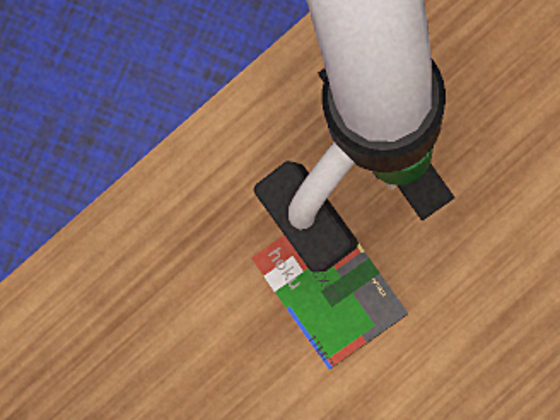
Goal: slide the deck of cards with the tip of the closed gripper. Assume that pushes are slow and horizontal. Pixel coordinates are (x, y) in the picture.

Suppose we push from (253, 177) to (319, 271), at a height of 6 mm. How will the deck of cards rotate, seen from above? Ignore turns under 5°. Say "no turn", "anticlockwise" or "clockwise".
no turn
